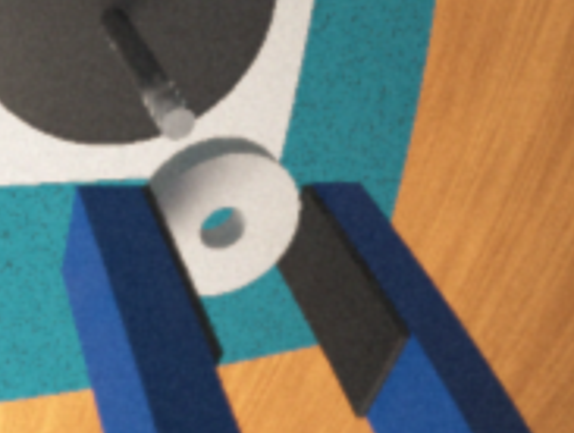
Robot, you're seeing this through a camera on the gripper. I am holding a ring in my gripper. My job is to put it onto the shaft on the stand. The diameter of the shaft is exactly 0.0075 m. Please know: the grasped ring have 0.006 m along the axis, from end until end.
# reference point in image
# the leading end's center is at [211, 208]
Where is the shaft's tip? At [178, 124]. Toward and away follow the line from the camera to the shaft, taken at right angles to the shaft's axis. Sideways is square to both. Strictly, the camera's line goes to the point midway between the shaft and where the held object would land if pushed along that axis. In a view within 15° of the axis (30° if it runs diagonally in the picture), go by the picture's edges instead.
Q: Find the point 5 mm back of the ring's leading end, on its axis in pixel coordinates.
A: [221, 224]

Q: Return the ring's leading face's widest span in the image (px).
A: 161 px

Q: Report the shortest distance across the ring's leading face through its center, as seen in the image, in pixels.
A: 125 px

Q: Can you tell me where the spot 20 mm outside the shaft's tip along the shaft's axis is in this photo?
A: [211, 182]

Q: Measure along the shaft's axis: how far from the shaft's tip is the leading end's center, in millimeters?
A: 31.6 mm

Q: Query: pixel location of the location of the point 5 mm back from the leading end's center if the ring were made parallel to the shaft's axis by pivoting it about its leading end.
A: [221, 226]

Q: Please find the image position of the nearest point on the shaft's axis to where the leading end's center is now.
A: [234, 221]

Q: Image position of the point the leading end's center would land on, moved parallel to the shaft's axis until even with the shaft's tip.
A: [157, 111]

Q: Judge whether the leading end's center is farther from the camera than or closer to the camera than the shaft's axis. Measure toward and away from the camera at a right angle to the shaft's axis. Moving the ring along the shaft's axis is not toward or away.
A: Closer

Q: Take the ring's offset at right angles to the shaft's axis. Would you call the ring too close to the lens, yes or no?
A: Yes

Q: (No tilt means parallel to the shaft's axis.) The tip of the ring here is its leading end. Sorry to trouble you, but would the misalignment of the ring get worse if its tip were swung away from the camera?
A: Yes

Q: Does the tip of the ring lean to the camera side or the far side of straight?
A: It leans to the far side, by 4°.

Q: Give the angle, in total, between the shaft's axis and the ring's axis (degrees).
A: 4°
